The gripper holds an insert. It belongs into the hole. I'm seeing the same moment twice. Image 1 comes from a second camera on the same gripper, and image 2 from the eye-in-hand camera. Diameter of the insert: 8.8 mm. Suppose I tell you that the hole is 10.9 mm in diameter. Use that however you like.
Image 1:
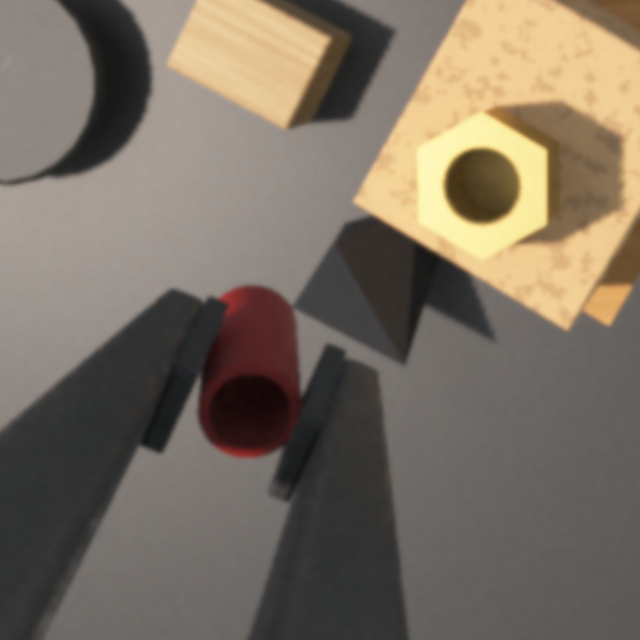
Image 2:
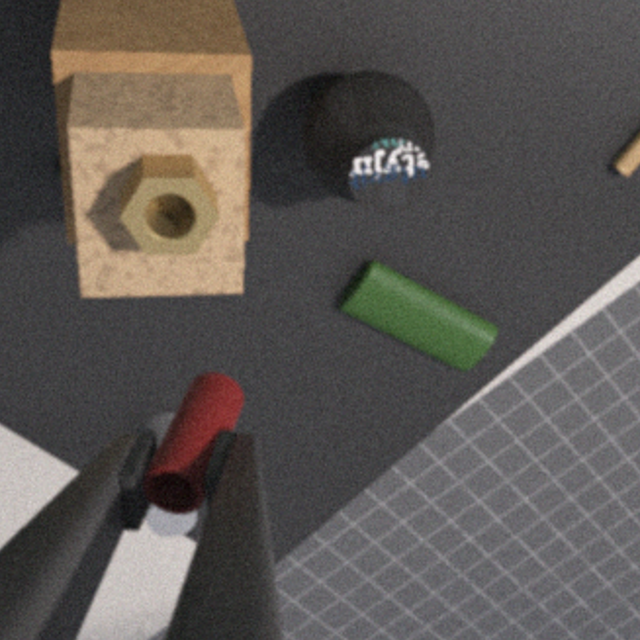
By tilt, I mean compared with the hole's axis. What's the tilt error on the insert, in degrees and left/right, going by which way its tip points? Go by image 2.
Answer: 19° right
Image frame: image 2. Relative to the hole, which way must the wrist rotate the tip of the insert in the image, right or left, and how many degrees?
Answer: Left, 19 degrees
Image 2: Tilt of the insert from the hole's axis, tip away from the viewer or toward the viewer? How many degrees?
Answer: 1° toward
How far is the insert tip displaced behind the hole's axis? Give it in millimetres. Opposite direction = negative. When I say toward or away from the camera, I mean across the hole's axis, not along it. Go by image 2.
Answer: -7.8
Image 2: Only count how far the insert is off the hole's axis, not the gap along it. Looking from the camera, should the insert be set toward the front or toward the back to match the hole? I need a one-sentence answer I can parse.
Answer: It should be set toward the back.
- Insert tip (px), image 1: (251, 327)
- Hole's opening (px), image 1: (481, 186)
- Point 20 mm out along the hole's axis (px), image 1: (454, 203)
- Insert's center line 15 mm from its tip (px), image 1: (250, 380)
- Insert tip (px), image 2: (216, 395)
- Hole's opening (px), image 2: (170, 217)
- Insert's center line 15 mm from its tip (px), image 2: (188, 456)
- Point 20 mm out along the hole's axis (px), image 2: (173, 259)
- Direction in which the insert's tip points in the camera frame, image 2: [0.12, -0.54, 0.83]
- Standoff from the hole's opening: 81.6 mm
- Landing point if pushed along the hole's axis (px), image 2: (190, 183)
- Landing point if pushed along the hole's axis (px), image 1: (429, 218)
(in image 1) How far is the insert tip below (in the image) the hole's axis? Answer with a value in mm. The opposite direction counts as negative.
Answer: +4.8
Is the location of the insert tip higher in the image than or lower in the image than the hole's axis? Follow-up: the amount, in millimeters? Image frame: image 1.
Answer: 4.8 mm lower
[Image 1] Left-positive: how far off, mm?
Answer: 7.9 mm
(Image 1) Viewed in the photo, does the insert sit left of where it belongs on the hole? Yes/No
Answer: Yes
